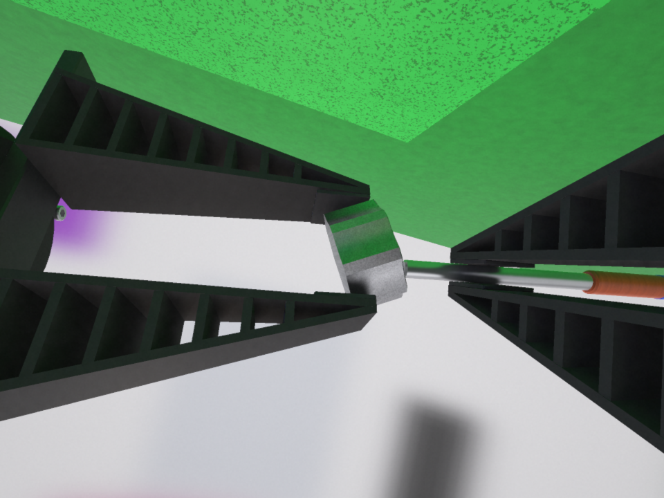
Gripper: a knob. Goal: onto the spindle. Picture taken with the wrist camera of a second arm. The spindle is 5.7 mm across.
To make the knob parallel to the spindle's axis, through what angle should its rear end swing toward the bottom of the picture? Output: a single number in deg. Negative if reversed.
-21

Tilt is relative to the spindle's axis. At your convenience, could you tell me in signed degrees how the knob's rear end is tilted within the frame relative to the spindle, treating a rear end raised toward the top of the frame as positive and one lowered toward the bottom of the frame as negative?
-21°

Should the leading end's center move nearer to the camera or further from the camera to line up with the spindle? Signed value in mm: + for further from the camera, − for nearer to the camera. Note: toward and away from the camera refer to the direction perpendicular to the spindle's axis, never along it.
3.5

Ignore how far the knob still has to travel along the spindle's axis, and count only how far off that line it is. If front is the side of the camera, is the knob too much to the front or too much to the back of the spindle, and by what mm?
Too much to the front, 3.5 mm.

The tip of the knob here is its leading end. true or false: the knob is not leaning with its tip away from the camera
true

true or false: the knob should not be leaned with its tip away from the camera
false

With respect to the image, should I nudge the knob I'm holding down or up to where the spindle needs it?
down

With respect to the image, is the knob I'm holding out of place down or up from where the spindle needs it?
up

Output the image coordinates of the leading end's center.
[387, 248]

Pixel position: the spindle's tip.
[402, 268]

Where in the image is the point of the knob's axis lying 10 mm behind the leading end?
[355, 258]

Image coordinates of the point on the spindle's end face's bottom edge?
[402, 275]

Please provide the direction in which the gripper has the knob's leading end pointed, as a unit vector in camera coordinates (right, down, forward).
[0.95, -0.29, 0.05]

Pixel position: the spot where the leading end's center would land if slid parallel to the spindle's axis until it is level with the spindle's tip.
[408, 249]
